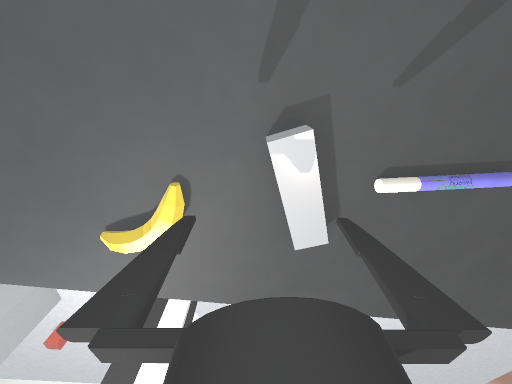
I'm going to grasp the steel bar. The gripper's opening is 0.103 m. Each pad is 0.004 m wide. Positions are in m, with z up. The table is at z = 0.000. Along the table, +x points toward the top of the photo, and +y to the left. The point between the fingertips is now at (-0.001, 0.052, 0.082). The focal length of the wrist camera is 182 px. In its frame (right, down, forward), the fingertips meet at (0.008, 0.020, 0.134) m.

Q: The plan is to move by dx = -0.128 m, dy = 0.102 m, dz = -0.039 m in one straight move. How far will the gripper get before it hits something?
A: All the way

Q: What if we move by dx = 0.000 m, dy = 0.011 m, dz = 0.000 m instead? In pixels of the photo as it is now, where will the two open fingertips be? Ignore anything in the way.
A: (180, 217) and (321, 219)

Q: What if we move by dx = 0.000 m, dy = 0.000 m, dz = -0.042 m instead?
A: (208, 190) and (318, 192)
